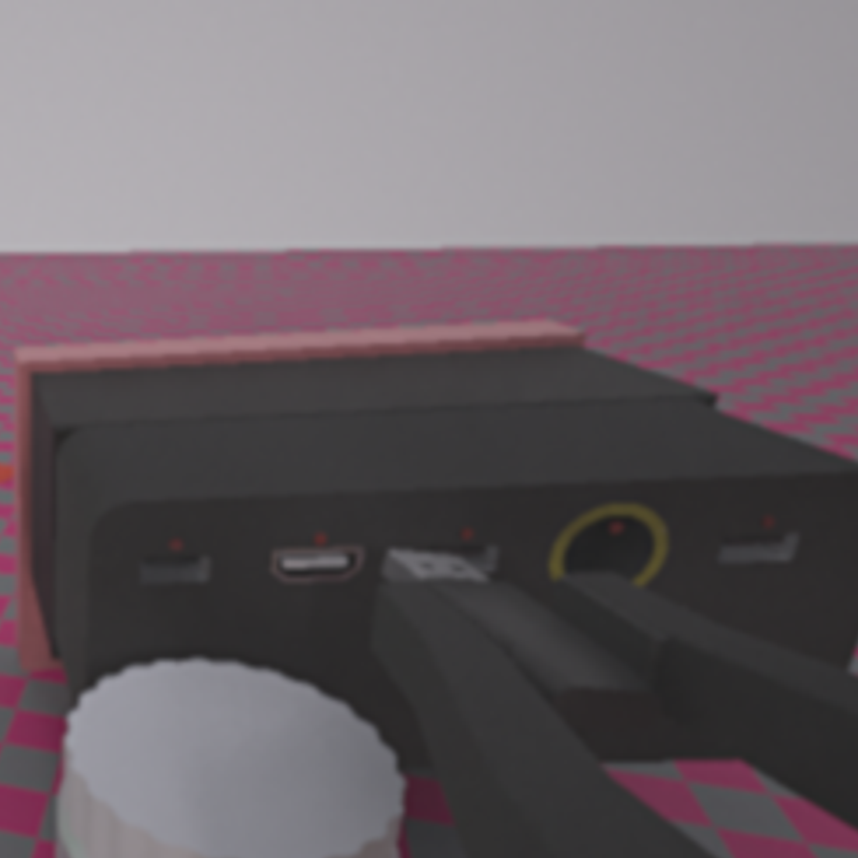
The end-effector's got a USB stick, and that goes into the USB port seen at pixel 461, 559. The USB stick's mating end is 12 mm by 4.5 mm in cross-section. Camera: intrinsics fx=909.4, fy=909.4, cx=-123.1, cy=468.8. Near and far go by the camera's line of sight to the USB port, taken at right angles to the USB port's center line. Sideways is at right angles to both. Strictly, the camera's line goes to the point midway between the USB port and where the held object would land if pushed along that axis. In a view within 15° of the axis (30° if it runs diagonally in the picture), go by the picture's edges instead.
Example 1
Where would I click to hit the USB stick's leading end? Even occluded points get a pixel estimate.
(418, 565)

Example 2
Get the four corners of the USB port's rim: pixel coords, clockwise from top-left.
(427, 548), (499, 545), (494, 570), (423, 573)

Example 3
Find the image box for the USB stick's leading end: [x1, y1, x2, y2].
[380, 549, 458, 580]

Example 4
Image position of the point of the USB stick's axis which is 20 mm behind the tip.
(493, 622)

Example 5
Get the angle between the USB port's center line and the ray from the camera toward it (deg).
39

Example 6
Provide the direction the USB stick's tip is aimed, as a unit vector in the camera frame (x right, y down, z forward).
[0.02, -0.32, 0.95]

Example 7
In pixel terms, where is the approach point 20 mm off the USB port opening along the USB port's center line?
(530, 616)

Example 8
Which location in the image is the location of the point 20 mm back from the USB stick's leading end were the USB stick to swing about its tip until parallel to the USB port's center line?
(488, 627)

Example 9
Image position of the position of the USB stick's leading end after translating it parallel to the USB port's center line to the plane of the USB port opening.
(386, 536)

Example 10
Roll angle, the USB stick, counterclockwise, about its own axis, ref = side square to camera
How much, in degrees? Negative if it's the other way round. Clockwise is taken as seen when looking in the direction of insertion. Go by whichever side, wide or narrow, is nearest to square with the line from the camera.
+31

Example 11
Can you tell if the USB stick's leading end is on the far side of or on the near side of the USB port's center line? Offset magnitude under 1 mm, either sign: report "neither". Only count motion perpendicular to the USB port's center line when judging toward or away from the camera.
Near side

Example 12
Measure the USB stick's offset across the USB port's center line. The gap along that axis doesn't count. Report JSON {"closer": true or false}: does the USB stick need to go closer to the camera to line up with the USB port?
{"closer": false}

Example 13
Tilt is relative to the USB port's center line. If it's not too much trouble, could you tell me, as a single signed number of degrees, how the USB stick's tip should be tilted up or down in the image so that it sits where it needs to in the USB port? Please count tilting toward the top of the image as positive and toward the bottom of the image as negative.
+3°

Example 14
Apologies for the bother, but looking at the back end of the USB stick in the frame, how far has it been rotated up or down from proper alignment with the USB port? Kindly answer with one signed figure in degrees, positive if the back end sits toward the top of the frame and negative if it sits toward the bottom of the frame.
+3°

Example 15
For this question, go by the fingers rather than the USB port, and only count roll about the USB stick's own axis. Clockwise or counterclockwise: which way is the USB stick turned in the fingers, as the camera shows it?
clockwise

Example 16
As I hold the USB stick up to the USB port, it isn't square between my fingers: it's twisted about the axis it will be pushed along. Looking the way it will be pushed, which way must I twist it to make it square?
Counterclockwise
